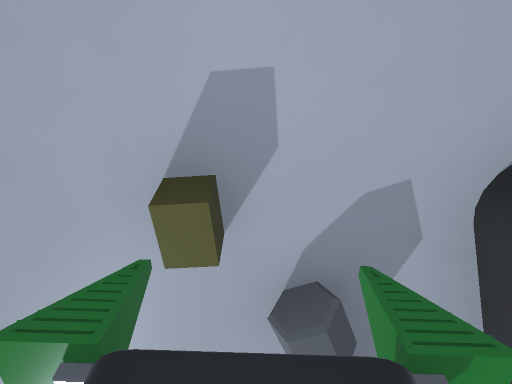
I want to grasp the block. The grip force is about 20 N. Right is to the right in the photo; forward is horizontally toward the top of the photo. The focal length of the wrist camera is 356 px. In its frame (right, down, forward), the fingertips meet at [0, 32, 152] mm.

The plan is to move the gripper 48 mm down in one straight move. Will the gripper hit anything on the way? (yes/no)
yes

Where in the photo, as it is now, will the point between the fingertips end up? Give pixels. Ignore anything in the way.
[256, 208]

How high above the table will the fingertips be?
10 mm

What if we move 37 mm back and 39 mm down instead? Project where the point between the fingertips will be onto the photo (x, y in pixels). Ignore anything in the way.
[257, 271]

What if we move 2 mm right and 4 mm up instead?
[260, 274]

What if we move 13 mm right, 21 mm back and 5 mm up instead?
[285, 311]

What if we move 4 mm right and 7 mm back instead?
[263, 279]

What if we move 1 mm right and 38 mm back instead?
[257, 327]
